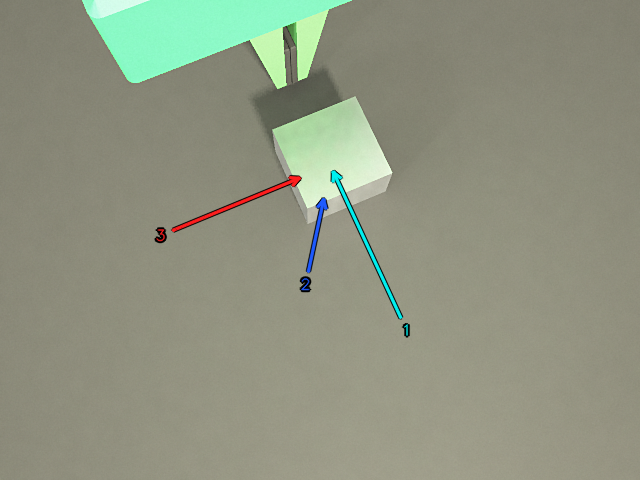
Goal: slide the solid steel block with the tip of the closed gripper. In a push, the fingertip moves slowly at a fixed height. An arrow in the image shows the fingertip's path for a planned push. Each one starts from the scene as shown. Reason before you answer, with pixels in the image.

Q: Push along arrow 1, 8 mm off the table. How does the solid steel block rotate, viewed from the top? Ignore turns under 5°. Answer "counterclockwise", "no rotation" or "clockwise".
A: Center of mass: (331, 161)
Path: (400, 317) to (333, 172)
The line of the push goes through the center of mass.
That leaves almost no lever to turn it.
Answer: no rotation

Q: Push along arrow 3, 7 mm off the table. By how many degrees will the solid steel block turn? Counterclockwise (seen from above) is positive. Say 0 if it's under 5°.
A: Center of mass: (331, 161)
Path: (173, 230) to (299, 178)
The line of the push goes through the center of mass.
That leaves almost no lever to turn it.
Answer: 0
